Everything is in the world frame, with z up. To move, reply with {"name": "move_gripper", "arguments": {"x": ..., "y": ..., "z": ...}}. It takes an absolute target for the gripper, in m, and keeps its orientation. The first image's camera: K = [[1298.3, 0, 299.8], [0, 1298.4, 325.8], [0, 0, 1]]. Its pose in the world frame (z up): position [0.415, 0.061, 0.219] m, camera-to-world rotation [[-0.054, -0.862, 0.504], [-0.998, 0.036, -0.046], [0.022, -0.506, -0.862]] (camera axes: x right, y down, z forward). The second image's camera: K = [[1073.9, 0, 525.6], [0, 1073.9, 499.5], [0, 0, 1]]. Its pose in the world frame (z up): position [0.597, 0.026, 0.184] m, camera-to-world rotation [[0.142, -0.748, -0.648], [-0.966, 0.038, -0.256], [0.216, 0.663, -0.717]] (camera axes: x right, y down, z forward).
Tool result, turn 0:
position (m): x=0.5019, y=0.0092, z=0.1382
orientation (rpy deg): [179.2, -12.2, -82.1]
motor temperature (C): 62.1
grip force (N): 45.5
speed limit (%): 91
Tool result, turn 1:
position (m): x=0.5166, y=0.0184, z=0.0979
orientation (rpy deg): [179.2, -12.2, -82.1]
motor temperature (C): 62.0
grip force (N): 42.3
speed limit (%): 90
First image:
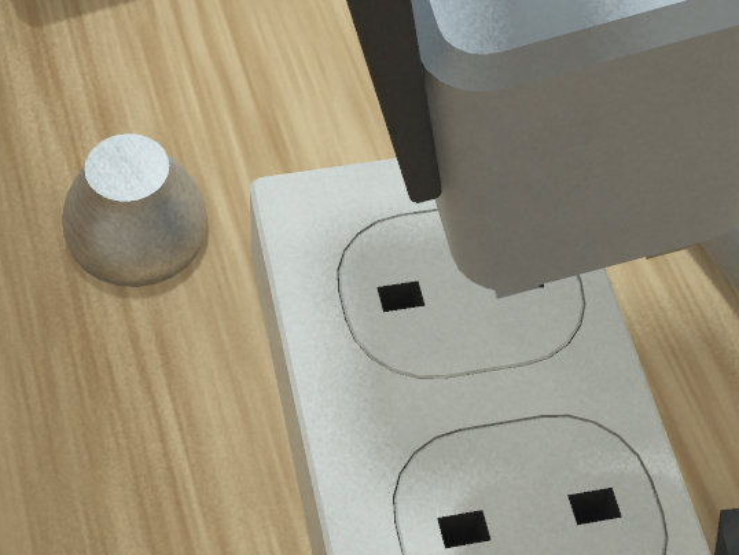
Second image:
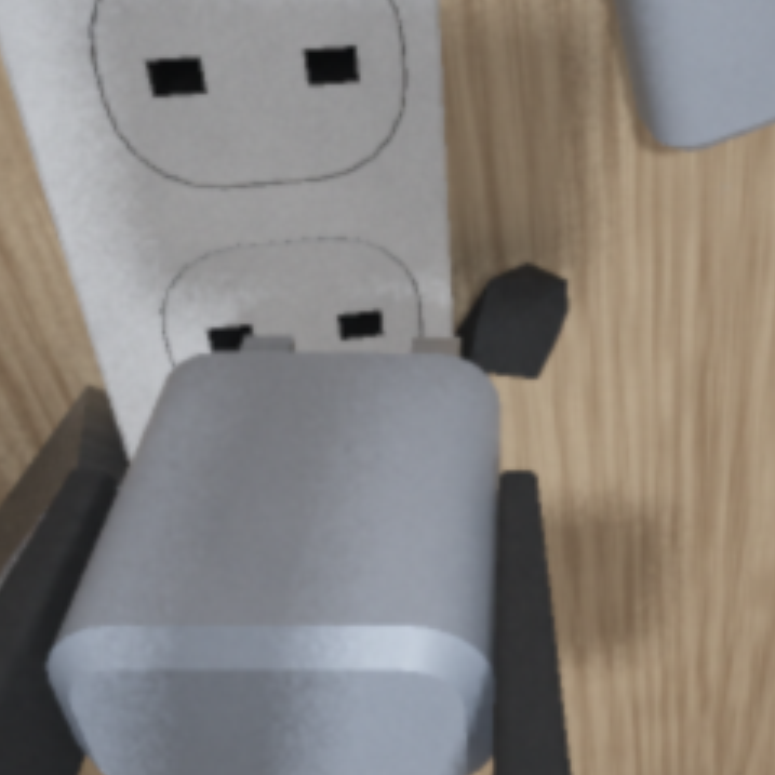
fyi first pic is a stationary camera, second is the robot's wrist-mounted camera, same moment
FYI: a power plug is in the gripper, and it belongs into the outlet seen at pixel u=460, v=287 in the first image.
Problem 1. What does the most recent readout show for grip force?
42.3 N
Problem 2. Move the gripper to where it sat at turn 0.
{"name": "move_gripper", "arguments": {"x": 0.5019, "y": 0.0092, "z": 0.1382}}
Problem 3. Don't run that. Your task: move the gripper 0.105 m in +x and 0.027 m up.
{"name": "move_gripper", "arguments": {"x": 0.6216, "y": 0.0184, "z": 0.1249}}
